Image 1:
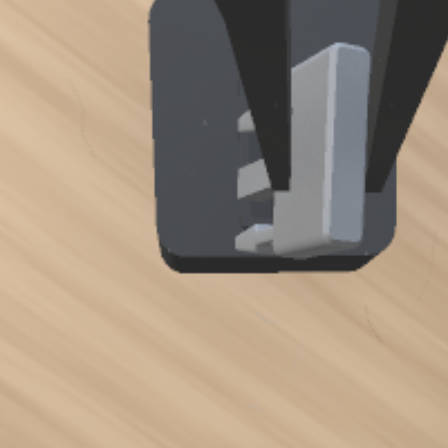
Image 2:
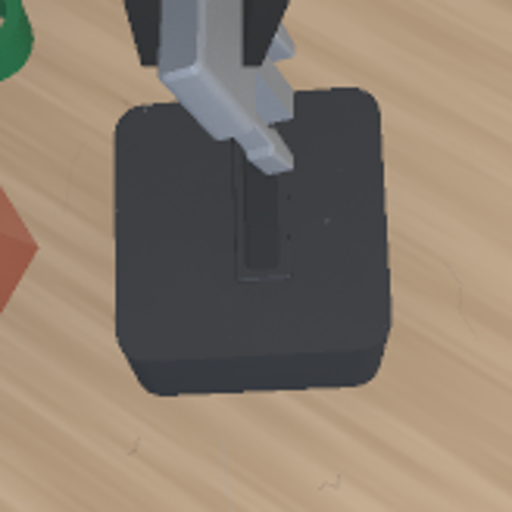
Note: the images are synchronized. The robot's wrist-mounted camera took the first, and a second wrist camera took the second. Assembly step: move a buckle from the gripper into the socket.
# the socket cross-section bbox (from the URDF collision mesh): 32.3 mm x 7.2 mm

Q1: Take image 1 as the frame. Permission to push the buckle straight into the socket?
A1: No. Tilt the buckle's back end 21° to the left and 2° toward the top of the picture, pivoting on its leading end. Roll it 3° anticlockwise, as seen from its back end. Shift the buckle 0.46 cm to the right and 1.20 cm toward the top of the picture. Then slide it straight in.
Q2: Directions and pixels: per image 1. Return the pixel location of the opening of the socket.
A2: (264, 147)
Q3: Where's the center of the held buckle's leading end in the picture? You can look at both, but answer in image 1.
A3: (248, 186)
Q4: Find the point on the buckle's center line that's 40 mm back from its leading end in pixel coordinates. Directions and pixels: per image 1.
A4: (340, 150)
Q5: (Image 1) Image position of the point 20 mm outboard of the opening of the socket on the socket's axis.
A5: (271, 122)
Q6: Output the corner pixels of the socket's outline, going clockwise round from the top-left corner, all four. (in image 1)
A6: (247, 73), (278, 73), (280, 218), (250, 218)
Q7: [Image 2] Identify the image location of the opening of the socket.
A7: (260, 197)
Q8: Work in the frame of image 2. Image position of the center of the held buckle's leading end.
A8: (280, 108)
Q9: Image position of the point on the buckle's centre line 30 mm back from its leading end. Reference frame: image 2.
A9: (215, 25)
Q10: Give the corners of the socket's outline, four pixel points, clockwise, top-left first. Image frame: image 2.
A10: (241, 129), (274, 126), (280, 268), (245, 270)
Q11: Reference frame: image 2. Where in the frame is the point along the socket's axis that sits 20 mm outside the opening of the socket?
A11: (257, 153)
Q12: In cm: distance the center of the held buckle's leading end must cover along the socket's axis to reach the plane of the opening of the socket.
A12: 1.47 cm
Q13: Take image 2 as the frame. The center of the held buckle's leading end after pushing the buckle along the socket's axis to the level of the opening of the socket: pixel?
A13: (281, 144)
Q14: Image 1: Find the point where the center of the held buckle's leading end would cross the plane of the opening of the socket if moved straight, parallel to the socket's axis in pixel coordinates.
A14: (244, 200)
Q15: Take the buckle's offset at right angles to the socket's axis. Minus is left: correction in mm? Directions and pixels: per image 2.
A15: -5.0 mm
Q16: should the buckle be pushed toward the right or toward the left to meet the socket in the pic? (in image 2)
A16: toward the left
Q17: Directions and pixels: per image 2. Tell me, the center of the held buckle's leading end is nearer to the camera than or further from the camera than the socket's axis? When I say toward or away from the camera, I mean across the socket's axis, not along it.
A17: Further
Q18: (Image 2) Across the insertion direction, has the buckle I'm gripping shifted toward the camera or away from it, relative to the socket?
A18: It has shifted away from the camera.
